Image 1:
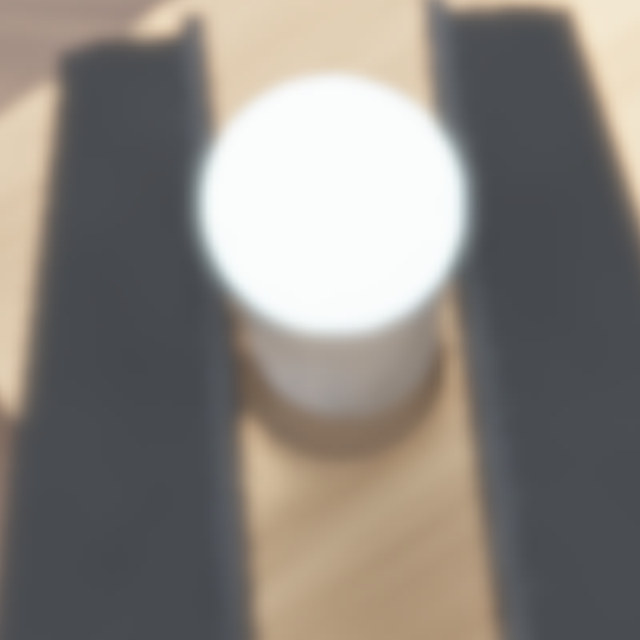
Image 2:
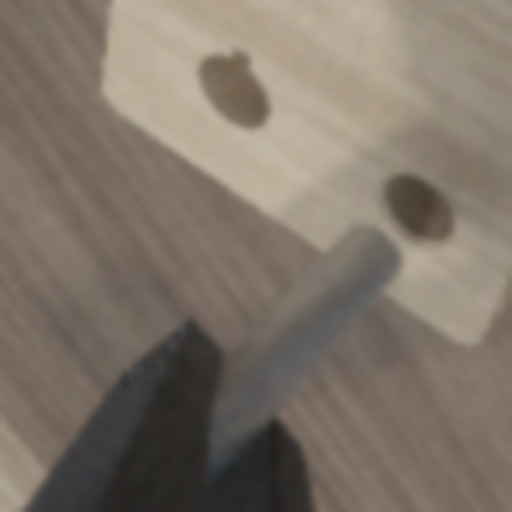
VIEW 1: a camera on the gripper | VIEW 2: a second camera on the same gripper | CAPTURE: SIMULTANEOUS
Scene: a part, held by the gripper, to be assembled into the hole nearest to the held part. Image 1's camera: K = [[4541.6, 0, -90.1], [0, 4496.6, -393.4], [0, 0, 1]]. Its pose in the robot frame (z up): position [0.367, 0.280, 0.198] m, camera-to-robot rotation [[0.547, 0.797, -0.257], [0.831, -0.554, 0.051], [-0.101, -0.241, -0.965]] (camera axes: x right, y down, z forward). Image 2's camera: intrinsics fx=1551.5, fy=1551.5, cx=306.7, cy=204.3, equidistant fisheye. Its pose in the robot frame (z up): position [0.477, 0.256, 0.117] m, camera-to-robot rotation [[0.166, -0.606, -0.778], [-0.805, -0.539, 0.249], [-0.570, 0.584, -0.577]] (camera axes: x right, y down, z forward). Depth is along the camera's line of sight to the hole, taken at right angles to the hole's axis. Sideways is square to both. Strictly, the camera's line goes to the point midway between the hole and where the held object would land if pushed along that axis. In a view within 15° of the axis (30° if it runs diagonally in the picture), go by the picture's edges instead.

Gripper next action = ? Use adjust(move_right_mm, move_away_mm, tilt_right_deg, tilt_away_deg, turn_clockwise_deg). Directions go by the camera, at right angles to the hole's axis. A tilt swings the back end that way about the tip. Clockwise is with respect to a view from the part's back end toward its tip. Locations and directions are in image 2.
adjust(0.5, -0.4, 0, 0, 0)
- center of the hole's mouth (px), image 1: (338, 351)
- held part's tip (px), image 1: (344, 322)
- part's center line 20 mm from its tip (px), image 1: (339, 271)
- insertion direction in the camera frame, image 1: [0.10, 0.24, 0.97]
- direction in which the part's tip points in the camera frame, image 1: [0.10, 0.24, 0.97]
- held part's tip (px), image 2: (373, 250)
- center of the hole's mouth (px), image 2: (415, 211)
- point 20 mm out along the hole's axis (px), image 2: (305, 333)
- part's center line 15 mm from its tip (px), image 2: (288, 344)
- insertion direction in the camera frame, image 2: [0.57, -0.58, 0.58]
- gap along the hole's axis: 7 mm
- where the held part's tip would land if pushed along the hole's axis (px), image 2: (410, 210)
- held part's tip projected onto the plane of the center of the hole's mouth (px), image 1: (346, 337)
